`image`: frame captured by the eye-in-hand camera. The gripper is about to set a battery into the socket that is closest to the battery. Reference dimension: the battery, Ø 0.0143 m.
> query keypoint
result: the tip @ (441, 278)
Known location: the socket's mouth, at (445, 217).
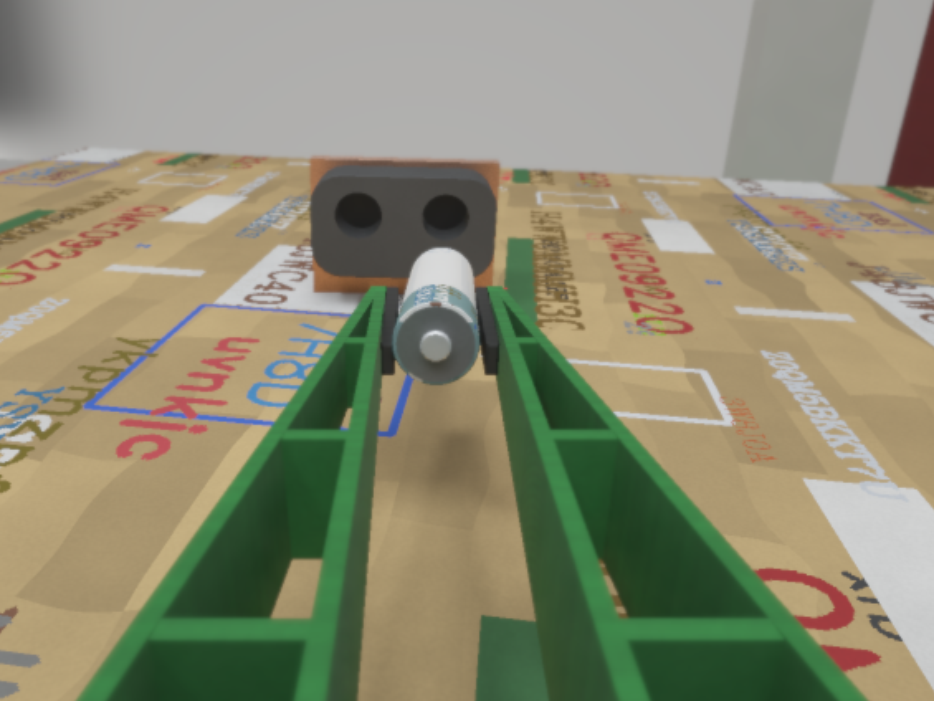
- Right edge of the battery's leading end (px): (473, 278)
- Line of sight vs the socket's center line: 14 degrees
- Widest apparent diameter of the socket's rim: 47 px
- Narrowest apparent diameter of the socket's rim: 46 px
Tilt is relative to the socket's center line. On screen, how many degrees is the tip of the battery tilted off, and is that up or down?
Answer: 6°, down
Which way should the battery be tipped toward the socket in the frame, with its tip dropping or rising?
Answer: rising
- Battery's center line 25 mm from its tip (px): (439, 305)
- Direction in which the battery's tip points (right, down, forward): [0.05, -0.25, 0.97]
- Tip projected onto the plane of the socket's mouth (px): (435, 211)
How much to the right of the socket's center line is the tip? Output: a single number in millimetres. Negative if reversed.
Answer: -3
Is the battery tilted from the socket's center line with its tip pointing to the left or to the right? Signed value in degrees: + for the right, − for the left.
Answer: 3
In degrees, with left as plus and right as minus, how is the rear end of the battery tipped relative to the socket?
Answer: +3°
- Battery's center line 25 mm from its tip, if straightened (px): (445, 319)
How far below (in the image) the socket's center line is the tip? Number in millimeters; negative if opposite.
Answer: -2
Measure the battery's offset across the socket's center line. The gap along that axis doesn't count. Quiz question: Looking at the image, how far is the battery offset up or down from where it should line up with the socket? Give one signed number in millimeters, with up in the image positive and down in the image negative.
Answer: +2 mm
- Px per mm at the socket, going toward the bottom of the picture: 3.1
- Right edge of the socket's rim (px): (469, 217)
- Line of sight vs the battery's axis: 12 degrees
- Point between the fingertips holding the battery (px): (436, 300)
